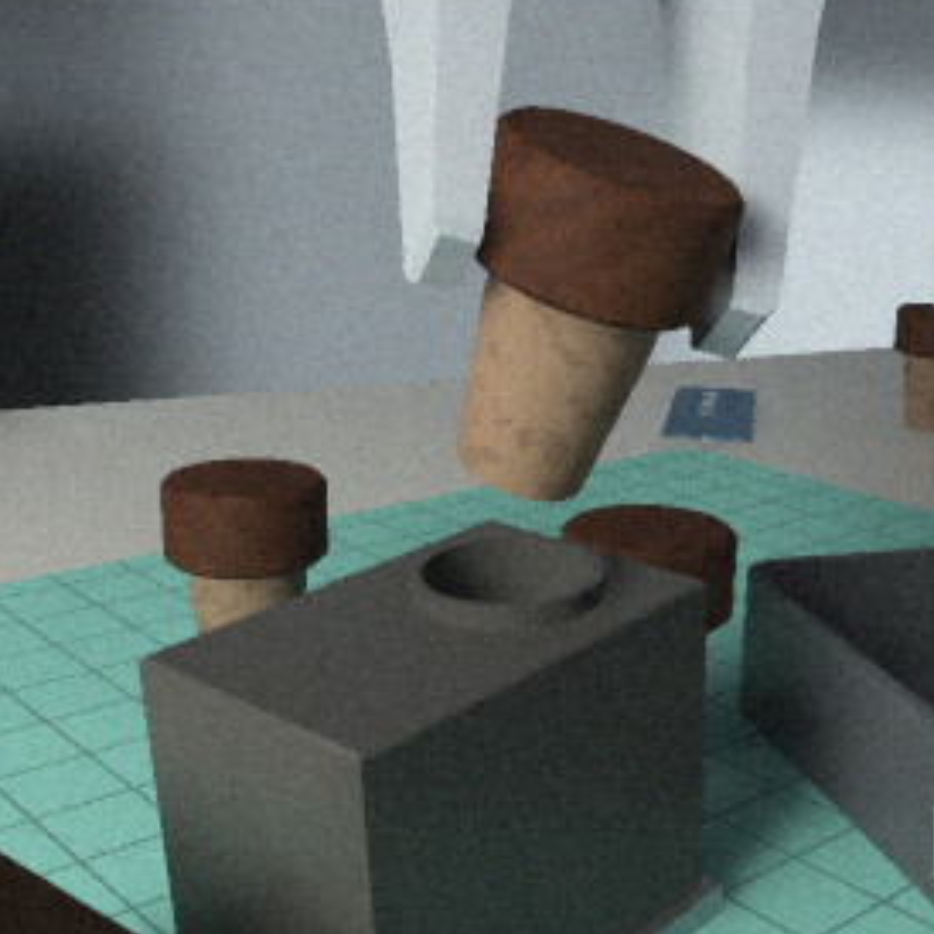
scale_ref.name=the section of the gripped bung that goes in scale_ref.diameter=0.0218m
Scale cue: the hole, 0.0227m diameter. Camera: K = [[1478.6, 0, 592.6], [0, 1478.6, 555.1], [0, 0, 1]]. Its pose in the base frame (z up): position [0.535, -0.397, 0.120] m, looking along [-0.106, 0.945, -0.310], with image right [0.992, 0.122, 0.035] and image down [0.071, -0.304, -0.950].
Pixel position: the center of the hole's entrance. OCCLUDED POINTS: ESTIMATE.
(507, 568)
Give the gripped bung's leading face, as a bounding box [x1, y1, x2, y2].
[456, 433, 581, 501]
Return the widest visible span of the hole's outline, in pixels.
173
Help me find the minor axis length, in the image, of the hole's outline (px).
64
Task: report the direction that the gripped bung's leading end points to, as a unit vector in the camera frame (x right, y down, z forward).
[-0.31, 0.83, 0.47]
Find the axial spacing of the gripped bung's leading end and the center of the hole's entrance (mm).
13.3
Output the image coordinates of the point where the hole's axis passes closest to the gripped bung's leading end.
(503, 471)
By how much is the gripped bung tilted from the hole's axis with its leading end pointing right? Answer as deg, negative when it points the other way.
-18.4
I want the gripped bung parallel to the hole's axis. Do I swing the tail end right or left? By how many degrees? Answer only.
18.4° left
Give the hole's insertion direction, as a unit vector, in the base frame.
[0.04, 0.06, -1.00]
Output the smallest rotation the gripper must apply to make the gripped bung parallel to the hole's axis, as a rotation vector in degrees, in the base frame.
[-6, -20, -2]
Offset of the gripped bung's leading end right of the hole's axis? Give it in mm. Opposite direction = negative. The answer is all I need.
2.1
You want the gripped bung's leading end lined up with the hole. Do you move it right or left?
left
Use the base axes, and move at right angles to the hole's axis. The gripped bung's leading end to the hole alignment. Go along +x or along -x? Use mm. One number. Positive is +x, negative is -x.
-1.7
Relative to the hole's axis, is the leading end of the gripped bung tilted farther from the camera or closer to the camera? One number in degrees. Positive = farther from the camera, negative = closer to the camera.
9.4
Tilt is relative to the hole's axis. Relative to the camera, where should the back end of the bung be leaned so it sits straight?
Away from the camera
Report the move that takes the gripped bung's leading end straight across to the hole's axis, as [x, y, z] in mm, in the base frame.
[-1.7, -2.1, -0.2]
